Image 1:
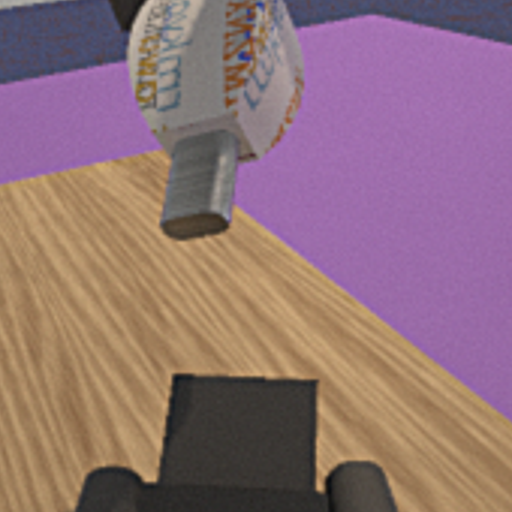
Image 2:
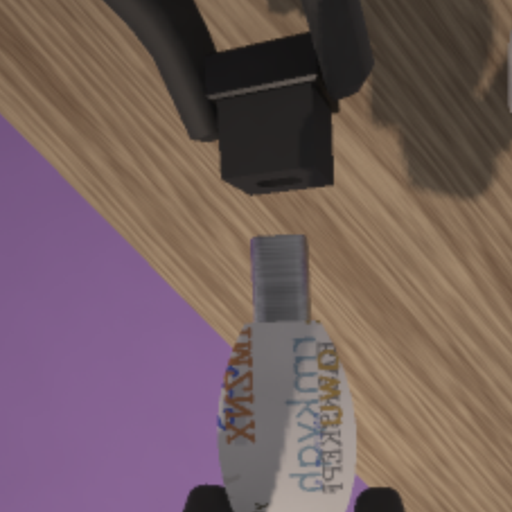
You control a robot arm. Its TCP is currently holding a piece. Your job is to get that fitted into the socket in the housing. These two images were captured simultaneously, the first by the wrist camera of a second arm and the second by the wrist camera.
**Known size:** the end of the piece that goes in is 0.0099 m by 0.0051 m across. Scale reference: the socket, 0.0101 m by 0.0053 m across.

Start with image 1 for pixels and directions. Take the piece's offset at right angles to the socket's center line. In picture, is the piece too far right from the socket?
No
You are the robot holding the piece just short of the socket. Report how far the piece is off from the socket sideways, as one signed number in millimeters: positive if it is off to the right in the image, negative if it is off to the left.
-9.9 mm
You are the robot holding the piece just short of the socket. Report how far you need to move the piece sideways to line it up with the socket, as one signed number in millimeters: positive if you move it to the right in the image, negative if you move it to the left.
+9.9 mm
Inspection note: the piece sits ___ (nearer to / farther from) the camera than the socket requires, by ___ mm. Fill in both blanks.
Nearer to, 19.4 mm
